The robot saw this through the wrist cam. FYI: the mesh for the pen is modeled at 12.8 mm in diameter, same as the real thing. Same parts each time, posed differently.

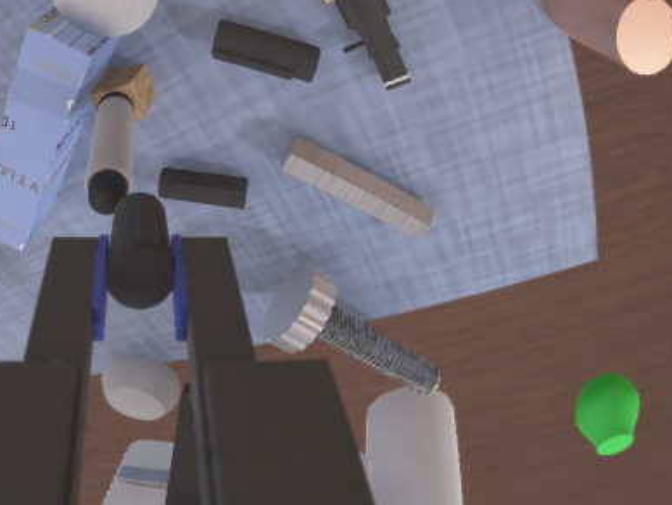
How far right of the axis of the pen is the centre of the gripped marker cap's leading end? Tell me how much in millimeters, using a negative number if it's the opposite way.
10
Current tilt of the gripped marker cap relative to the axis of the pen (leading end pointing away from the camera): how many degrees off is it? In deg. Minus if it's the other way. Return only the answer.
16

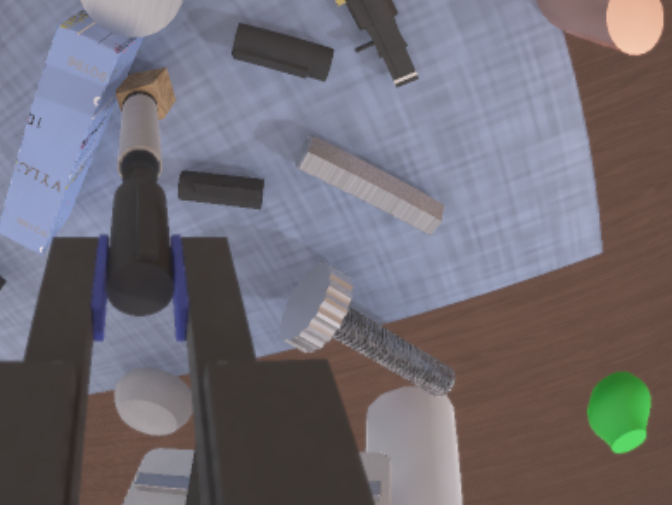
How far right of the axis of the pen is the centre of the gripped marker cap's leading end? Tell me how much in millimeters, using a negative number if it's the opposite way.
0
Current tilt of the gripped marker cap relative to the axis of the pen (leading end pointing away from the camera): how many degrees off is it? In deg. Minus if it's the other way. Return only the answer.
0

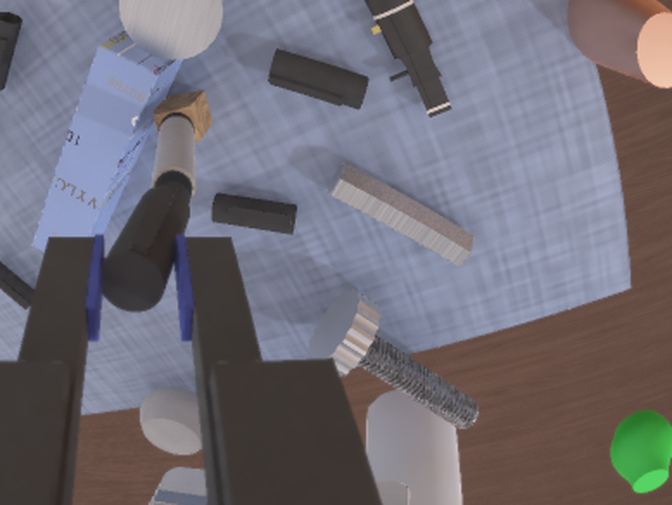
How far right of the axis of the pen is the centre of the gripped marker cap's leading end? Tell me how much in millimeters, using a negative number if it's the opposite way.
-2
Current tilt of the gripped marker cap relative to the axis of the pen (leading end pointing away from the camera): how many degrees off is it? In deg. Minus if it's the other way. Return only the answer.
4

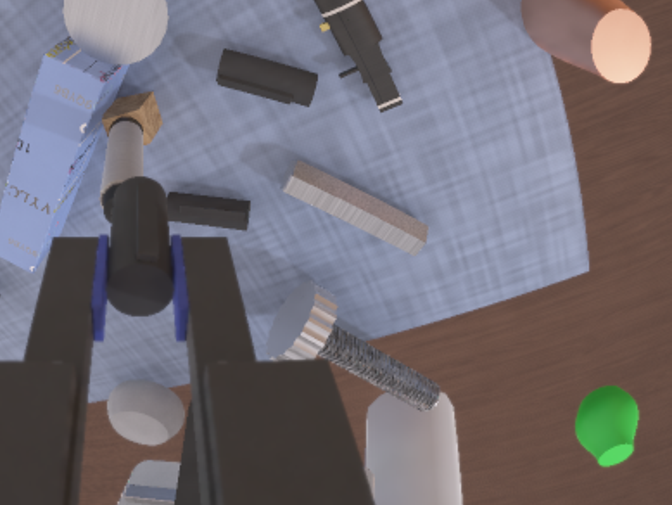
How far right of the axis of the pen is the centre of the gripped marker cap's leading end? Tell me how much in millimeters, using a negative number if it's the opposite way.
6
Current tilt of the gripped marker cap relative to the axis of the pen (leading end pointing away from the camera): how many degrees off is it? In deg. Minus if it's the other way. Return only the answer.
-1

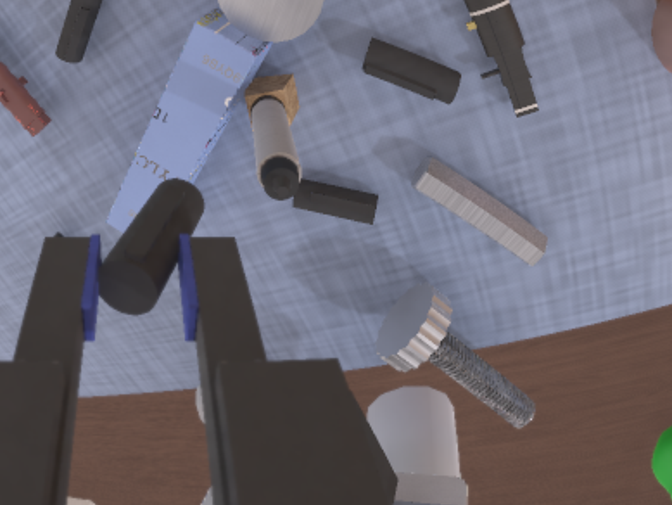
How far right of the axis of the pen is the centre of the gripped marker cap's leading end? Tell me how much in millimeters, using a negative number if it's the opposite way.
-31
